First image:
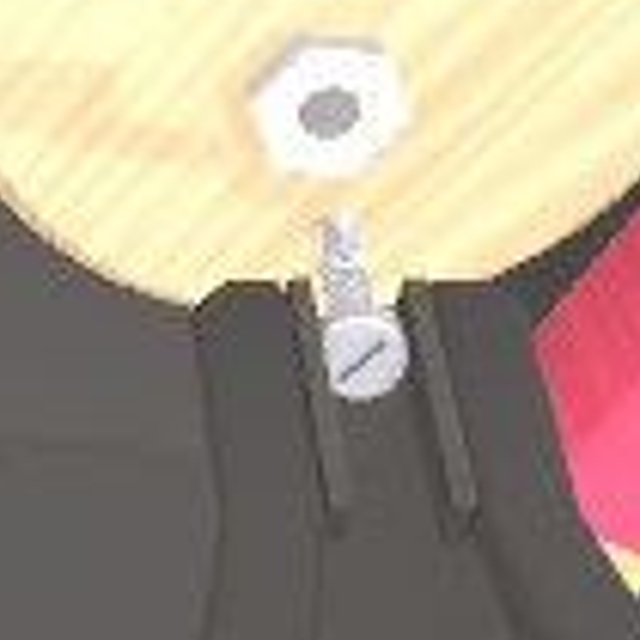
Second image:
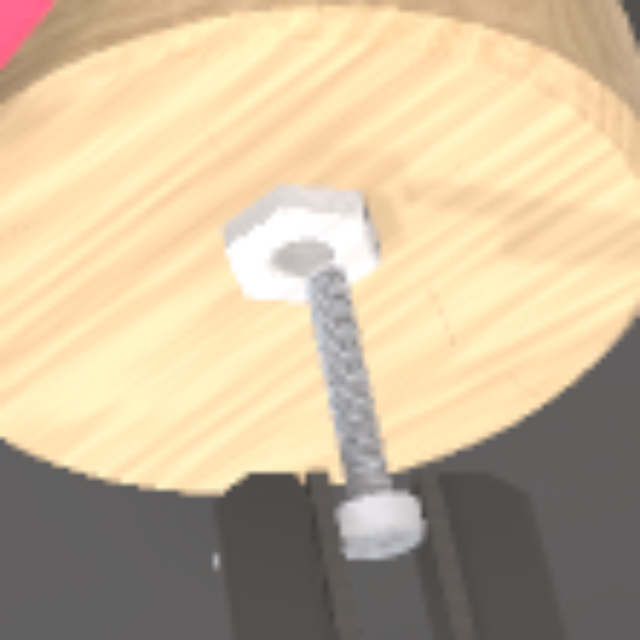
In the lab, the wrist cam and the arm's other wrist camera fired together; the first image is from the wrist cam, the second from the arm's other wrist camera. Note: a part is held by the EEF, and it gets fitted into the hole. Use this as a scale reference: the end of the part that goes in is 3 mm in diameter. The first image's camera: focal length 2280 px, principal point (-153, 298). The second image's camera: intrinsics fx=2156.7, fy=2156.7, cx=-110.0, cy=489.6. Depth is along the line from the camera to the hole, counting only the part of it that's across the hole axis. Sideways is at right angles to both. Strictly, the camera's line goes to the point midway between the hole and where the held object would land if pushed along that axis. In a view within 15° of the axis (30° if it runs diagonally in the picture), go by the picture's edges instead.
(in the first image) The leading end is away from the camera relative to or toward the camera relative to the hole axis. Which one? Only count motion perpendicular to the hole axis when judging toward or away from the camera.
away

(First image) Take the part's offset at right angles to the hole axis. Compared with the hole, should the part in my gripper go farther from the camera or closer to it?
It should go closer to the camera.

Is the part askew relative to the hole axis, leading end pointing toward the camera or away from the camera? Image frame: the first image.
away

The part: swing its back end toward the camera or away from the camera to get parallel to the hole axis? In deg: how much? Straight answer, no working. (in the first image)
away, 12°

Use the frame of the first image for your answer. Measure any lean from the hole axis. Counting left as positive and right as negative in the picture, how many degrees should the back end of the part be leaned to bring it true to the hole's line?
-3°

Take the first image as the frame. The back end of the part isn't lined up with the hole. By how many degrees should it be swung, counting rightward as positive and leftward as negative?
+3°
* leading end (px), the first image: (335, 229)
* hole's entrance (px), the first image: (330, 117)
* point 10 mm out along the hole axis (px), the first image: (358, 198)
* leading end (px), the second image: (324, 275)
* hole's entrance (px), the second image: (304, 262)
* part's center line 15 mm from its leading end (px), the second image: (367, 480)
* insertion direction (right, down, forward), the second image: [0.01, -0.85, 0.53]
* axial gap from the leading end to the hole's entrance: 0.55 cm
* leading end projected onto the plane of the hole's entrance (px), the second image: (317, 212)
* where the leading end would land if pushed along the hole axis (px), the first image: (321, 184)

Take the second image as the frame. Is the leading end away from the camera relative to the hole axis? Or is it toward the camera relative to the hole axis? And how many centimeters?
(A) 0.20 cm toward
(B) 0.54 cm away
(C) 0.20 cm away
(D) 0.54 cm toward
D
